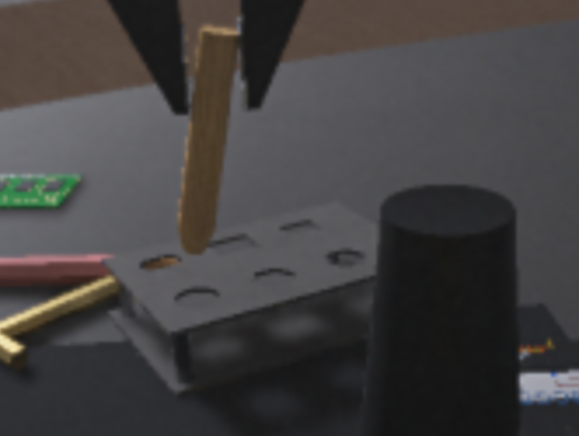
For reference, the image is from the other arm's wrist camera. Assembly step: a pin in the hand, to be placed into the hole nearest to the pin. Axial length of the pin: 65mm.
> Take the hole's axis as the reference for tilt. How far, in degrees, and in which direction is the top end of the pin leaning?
11° to the right
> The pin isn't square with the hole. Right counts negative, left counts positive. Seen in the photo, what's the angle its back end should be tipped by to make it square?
11°
